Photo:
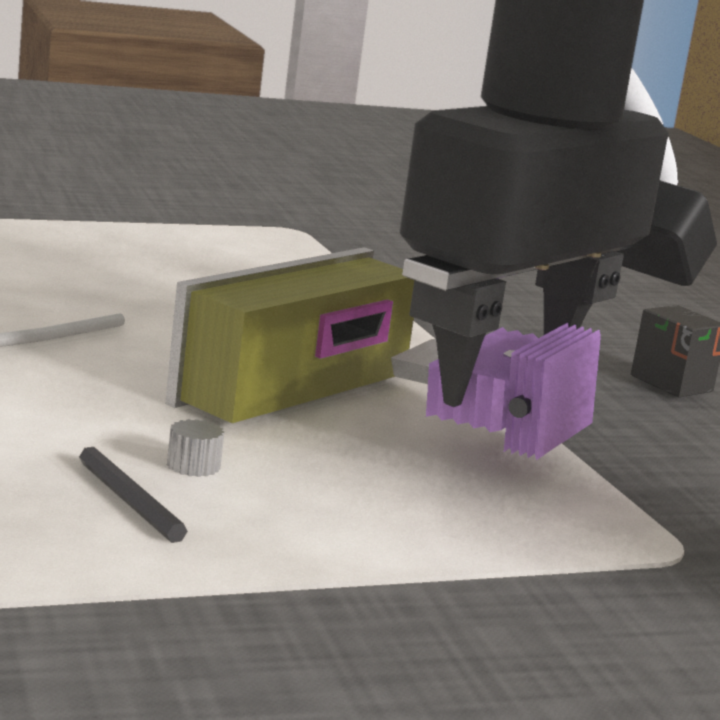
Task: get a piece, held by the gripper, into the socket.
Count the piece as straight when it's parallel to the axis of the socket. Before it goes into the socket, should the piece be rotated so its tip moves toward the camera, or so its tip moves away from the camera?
It should be rotated so its tip moves away from the camera.
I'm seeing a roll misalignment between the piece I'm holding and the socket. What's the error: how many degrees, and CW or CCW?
2° CCW
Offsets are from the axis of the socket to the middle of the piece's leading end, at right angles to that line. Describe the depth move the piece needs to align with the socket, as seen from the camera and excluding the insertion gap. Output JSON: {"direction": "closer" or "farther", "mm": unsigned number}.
{"direction": "farther", "mm": 1.9}
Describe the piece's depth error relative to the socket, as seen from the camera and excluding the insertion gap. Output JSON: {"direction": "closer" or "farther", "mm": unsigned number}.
{"direction": "closer", "mm": 1.9}
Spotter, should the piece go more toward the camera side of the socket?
No
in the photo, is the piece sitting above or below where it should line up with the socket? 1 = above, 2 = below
2
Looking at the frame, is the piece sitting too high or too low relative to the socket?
Too low
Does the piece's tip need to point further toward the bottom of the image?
No
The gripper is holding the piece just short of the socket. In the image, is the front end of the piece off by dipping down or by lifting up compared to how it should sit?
down
